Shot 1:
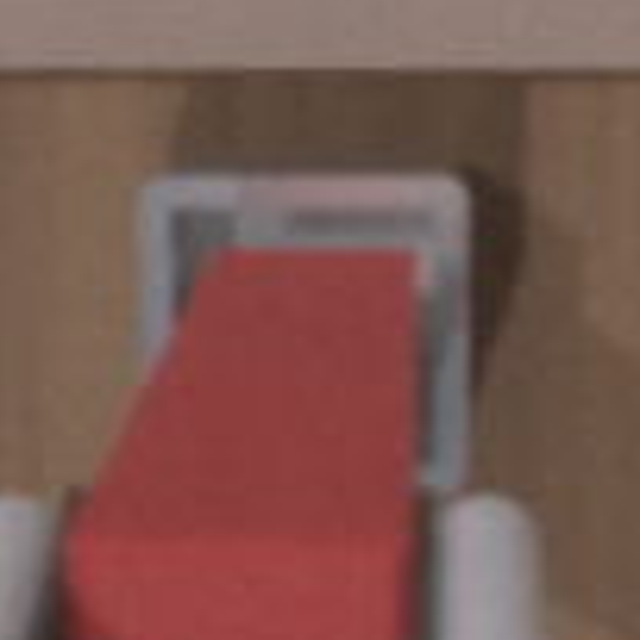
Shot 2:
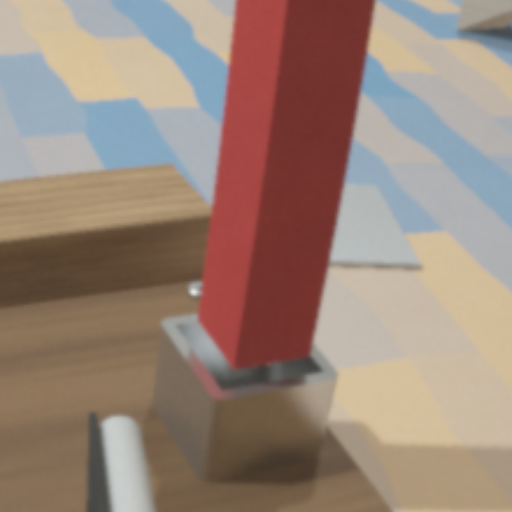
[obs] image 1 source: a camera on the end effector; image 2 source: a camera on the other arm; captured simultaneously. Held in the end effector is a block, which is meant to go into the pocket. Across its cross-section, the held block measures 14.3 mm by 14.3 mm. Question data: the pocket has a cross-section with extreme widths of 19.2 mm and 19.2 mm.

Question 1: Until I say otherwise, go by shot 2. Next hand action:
It's lined up and straight, so slide it straight in.
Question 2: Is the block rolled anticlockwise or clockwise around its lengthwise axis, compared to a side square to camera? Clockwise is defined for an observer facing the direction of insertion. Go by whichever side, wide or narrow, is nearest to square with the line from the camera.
Anticlockwise
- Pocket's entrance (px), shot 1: [304, 337]
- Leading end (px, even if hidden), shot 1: [317, 344]
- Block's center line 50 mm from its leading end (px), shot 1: [280, 517]
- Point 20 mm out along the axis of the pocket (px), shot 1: [288, 392]
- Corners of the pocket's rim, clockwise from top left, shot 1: [170, 207], [436, 207], [436, 464], [174, 464]
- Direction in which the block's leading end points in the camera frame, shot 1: [-0.01, -0.18, 0.98]
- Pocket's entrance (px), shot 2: [248, 347]
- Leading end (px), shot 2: [252, 341]
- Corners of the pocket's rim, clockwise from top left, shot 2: [175, 324], [272, 309], [324, 371], [221, 390]
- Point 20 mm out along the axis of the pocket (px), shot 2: [265, 245]
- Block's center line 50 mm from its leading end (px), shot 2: [296, 59]
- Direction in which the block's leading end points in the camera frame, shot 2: [-0.03, 0.81, 0.59]
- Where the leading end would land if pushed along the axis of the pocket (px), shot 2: [250, 351]
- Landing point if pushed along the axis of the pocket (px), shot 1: [319, 338]
